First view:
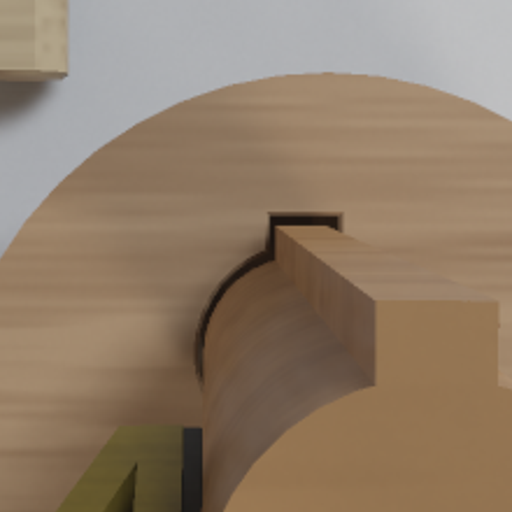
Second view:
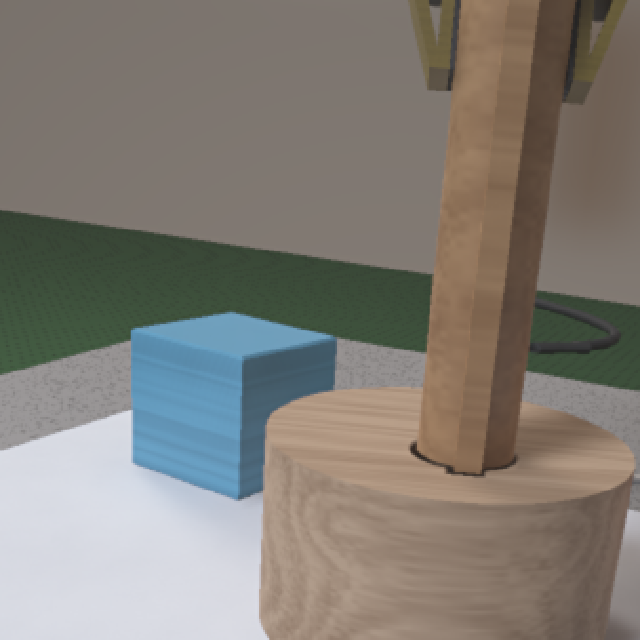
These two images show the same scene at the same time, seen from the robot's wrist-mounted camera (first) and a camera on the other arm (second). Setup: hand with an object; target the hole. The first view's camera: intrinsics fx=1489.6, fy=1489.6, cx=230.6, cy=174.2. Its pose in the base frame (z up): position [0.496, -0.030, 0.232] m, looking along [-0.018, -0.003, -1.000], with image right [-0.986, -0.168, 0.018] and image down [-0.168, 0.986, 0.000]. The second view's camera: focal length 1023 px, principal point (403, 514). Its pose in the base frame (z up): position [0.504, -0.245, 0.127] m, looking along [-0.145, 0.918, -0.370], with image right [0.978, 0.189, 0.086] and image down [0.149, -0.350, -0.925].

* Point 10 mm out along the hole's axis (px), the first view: (309, 363)
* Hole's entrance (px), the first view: (304, 352)
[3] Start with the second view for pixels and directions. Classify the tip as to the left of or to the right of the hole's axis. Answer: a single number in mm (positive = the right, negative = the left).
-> 0.5
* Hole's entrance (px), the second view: (463, 452)
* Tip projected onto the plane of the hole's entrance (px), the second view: (465, 452)
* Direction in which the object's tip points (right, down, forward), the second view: [-0.09, 0.92, 0.37]
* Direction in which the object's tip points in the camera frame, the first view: [-0.02, 0.00, 1.00]
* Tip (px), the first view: (300, 353)
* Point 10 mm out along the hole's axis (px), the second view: (467, 412)
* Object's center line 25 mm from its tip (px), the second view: (477, 349)
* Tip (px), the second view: (465, 451)
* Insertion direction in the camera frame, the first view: [-0.02, 0.00, 1.00]
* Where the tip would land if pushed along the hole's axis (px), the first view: (300, 353)
